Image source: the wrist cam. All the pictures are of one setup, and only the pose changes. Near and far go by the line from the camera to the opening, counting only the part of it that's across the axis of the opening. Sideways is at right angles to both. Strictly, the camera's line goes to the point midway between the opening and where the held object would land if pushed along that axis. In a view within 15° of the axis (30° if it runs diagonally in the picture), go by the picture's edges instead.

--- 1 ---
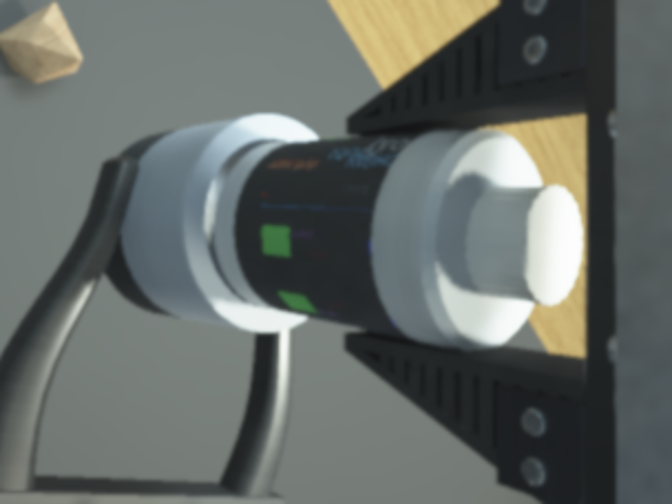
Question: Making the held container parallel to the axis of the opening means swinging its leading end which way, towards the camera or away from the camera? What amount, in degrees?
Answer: Towards, 1 degree
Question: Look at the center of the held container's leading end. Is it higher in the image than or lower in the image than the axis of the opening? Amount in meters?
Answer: Lower, 0.001 m
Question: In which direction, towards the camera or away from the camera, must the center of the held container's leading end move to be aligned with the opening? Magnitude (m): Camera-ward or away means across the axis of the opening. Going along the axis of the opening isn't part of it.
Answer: 0.000 m
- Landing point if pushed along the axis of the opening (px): (275, 225)
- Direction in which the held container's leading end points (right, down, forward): [-0.70, -0.04, 0.72]

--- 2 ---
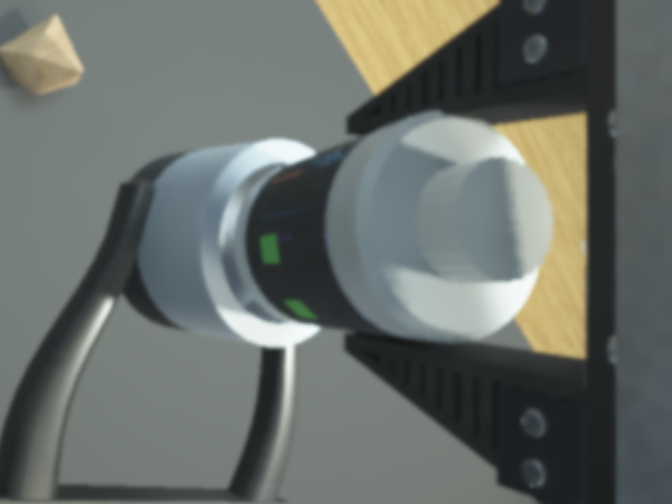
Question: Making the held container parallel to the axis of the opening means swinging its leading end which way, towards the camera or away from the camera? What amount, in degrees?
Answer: Towards, 19 degrees
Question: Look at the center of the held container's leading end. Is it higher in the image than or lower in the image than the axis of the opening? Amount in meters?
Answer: 0.000 m
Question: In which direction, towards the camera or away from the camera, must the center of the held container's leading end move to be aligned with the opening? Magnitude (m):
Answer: Towards, 0.001 m
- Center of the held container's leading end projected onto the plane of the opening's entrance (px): (287, 243)
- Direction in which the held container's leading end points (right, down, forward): [-0.46, 0.08, 0.88]

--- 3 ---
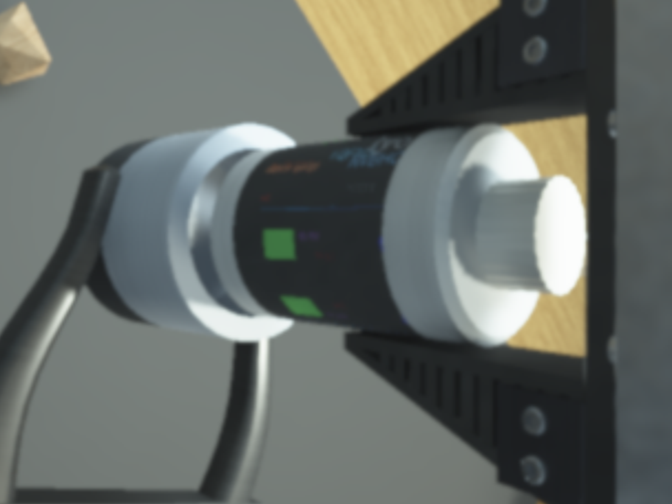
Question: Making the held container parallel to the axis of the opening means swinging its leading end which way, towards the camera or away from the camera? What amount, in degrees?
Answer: 0 degrees
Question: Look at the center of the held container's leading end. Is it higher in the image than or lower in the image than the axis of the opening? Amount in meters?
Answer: 0.000 m
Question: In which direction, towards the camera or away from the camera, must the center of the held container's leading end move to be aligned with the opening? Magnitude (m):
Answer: 0.000 m
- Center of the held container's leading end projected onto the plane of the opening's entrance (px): (258, 232)
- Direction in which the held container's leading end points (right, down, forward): [-0.74, 0.01, 0.67]

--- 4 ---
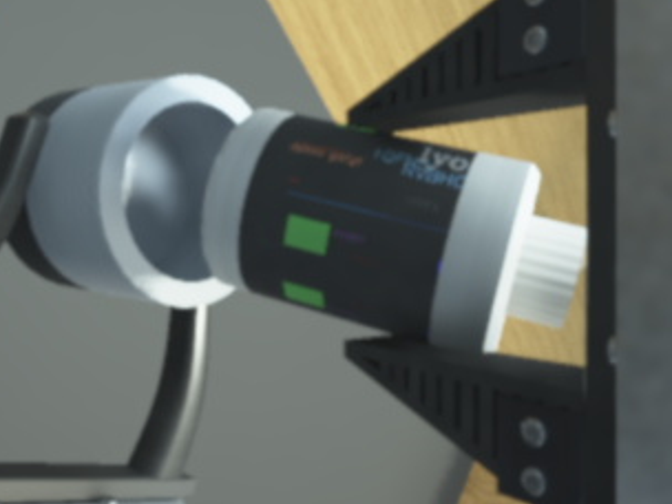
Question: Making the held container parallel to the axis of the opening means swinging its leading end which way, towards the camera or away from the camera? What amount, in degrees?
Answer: Away, 20 degrees
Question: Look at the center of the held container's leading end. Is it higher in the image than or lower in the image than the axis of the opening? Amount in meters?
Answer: Lower, 0.001 m
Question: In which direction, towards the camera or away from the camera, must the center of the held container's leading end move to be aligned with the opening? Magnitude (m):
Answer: Towards, 0.004 m
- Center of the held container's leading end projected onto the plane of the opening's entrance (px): (210, 194)
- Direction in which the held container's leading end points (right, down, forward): [-0.93, -0.24, 0.28]

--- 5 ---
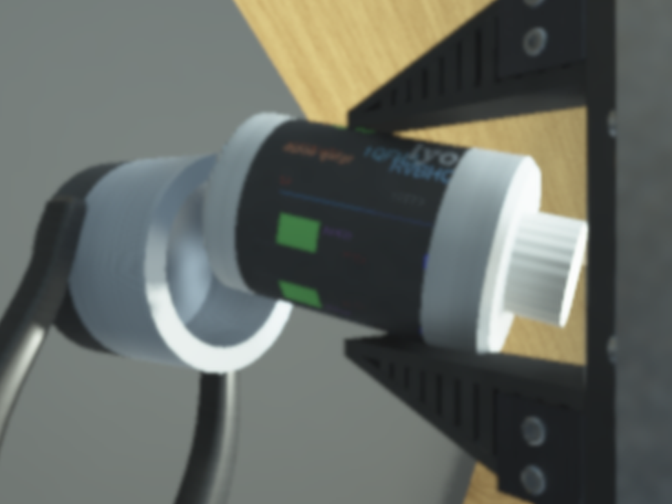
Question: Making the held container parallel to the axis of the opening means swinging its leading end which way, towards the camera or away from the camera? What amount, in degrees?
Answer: Away, 12 degrees
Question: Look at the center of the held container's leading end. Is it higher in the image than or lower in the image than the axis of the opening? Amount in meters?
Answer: Higher, 0.016 m
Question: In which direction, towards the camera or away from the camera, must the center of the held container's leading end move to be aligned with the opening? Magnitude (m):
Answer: Away, 0.005 m
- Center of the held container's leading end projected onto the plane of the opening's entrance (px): (219, 201)
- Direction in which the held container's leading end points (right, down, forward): [-0.90, -0.21, 0.39]

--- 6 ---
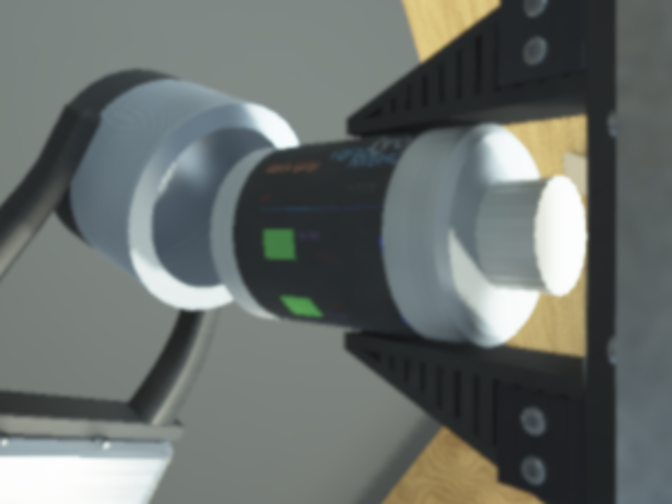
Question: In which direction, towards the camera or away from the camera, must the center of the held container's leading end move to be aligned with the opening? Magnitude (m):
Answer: Towards, 0.007 m
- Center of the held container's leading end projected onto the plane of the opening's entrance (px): (242, 217)
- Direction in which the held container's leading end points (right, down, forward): [-0.74, 0.01, 0.67]

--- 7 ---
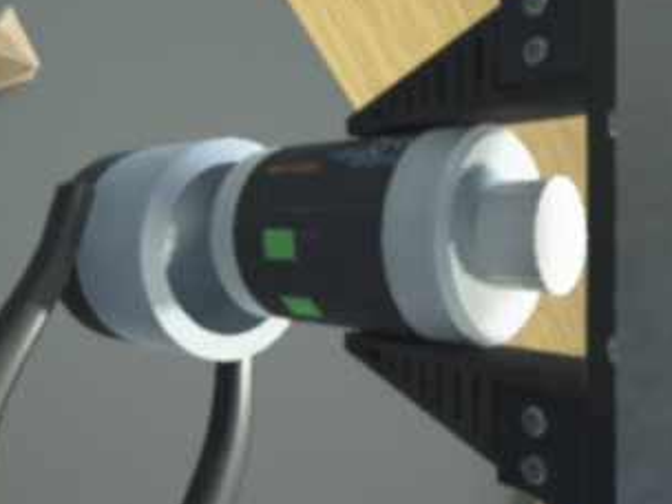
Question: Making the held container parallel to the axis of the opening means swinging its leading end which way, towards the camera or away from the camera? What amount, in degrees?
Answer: 0 degrees
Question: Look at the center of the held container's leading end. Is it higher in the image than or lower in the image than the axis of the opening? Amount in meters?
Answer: Higher, 0.004 m
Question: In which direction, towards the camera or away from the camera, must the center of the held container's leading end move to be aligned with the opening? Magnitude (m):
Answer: Towards, 0.007 m
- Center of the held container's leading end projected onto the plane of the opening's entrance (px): (256, 232)
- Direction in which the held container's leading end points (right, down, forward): [-0.74, 0.01, 0.67]

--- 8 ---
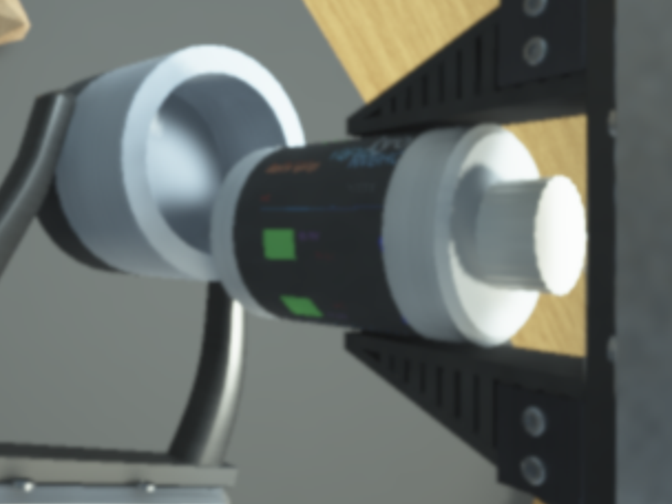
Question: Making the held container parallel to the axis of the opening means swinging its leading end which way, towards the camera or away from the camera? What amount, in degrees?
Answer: 0 degrees
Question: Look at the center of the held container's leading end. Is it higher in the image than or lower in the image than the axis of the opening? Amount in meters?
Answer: Lower, 0.018 m
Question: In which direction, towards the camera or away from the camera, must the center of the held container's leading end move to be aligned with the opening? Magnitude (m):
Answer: Towards, 0.015 m
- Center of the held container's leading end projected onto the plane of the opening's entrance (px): (271, 232)
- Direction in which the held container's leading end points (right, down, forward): [-0.74, 0.01, 0.67]
